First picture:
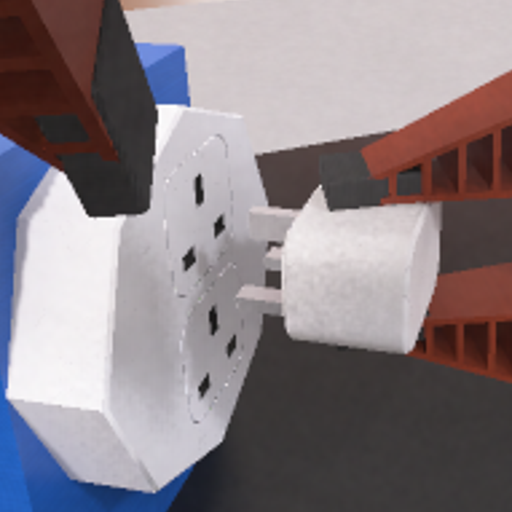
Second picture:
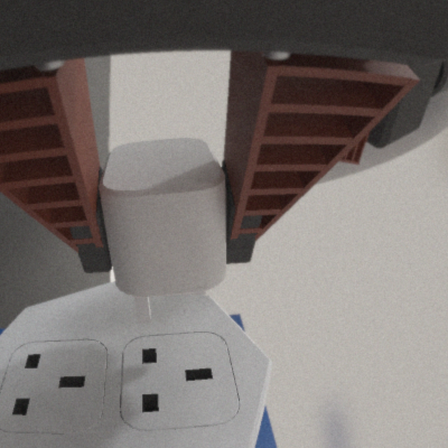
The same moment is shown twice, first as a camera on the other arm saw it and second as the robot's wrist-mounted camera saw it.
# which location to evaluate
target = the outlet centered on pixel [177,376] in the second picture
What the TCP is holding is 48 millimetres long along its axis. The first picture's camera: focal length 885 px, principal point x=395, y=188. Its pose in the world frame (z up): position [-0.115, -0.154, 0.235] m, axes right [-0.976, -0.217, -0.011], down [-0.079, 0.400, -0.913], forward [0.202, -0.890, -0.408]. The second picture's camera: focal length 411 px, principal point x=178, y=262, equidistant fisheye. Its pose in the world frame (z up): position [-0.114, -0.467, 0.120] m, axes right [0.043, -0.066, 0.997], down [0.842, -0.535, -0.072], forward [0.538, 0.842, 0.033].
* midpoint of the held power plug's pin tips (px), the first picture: x=252, y=246
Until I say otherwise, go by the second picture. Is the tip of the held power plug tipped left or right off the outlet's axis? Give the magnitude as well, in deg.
right, 1°
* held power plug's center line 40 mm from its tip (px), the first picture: x=395, y=263
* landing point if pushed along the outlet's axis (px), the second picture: x=175, y=342
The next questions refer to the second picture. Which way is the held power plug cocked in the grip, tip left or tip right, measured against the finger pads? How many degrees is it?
right, 2°
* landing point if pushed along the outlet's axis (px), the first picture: x=175, y=239
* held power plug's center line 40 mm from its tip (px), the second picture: x=162, y=185
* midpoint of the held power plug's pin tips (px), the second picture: x=171, y=294
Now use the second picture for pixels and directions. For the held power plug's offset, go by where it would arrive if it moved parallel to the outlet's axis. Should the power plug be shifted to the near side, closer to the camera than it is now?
Yes
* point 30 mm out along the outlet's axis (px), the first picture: x=298, y=222
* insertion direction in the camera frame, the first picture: [-0.98, -0.08, 0.20]
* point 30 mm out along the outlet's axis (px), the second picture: x=172, y=309
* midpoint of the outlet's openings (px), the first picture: x=201, y=213
